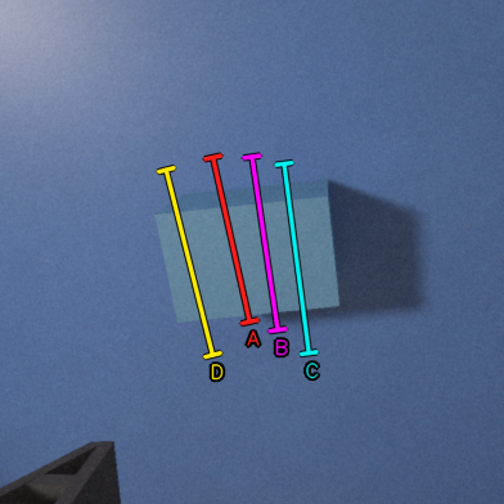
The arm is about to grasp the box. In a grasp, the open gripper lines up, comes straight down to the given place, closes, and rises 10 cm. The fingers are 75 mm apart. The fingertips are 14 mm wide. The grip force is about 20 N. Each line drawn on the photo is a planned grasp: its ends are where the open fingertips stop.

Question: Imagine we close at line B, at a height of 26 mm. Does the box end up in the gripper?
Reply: Yes.
